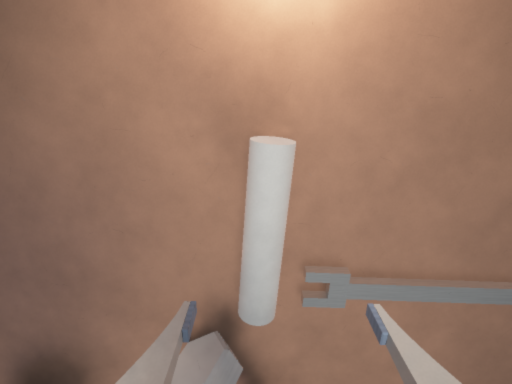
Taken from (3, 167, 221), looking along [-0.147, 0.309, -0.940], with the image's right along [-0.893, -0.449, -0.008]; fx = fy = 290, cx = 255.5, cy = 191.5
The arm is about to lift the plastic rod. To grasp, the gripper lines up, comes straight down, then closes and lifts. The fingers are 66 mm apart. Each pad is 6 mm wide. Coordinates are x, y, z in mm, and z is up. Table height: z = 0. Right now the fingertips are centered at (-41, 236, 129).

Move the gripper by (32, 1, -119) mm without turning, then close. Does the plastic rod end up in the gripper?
No.

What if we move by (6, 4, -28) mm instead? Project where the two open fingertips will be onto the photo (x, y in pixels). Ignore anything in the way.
(193, 265) and (330, 267)

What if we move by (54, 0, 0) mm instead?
(59, 251) and (240, 253)

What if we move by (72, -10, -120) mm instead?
(144, 143) and (234, 144)

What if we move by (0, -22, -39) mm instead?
(229, 218) and (363, 220)
